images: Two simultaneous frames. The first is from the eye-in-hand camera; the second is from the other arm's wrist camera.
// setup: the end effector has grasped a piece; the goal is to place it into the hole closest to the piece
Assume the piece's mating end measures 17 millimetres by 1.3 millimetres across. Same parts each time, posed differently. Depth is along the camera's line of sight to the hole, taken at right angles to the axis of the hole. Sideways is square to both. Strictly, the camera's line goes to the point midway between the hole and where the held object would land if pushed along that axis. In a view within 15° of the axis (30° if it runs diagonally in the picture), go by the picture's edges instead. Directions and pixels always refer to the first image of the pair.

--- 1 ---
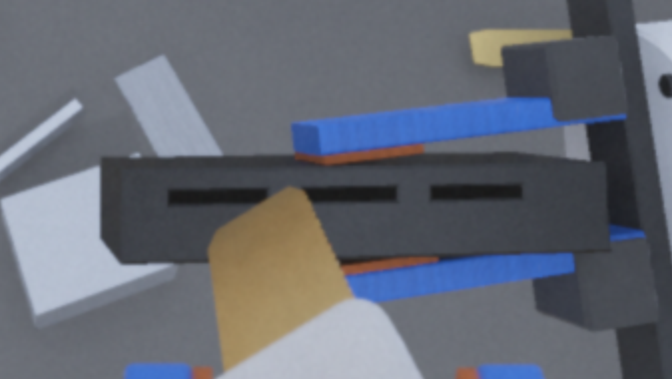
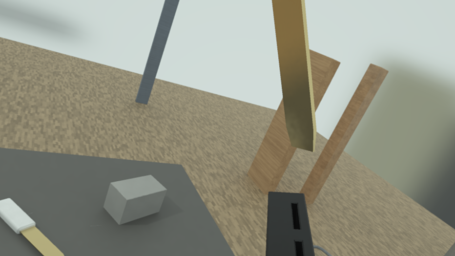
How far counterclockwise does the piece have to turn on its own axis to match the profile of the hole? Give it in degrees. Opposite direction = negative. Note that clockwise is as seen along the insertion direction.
-32

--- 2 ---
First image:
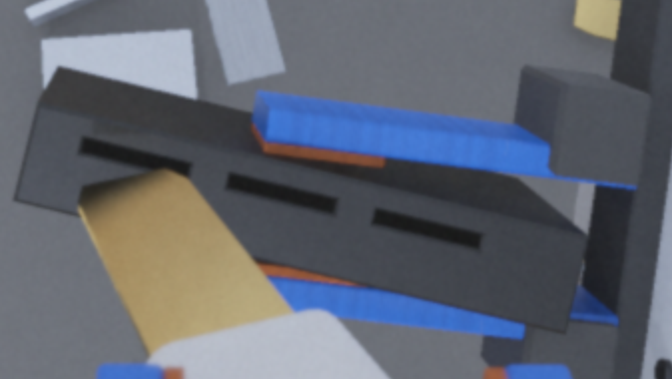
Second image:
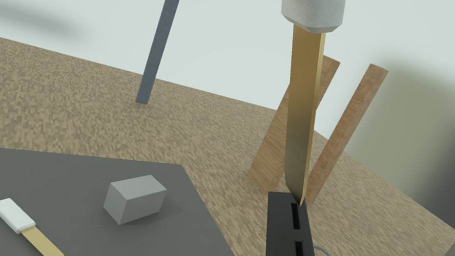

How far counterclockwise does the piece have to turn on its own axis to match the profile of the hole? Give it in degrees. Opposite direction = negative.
-22

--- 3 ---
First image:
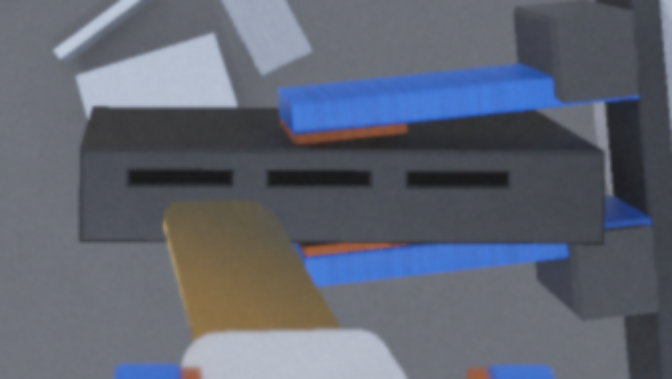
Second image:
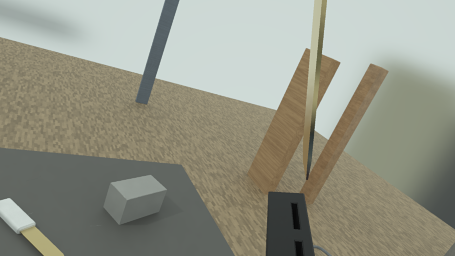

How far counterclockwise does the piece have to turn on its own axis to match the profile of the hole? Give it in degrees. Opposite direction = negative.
0

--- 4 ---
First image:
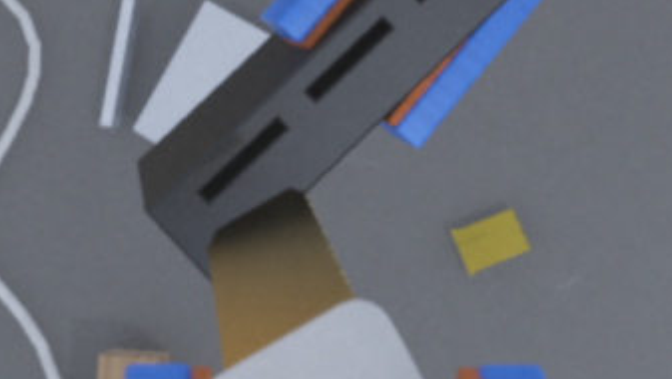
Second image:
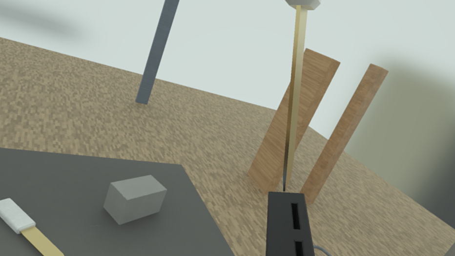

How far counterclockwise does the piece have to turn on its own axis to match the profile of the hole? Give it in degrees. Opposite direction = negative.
13

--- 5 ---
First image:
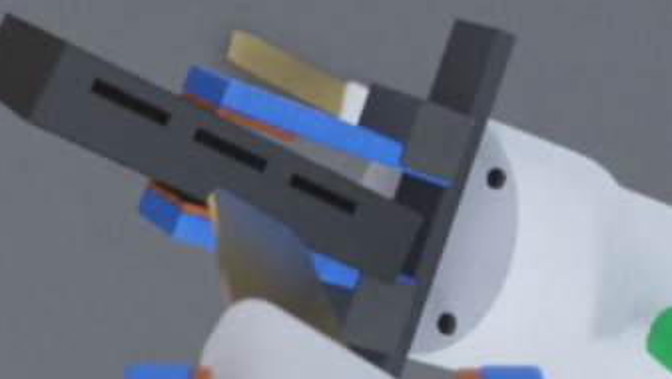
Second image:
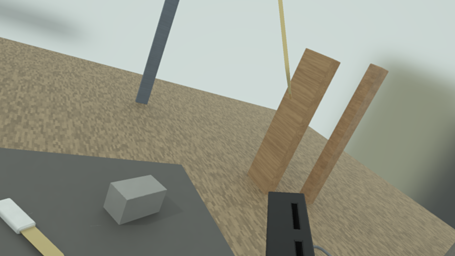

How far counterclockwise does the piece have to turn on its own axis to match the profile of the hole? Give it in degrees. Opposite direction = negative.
3
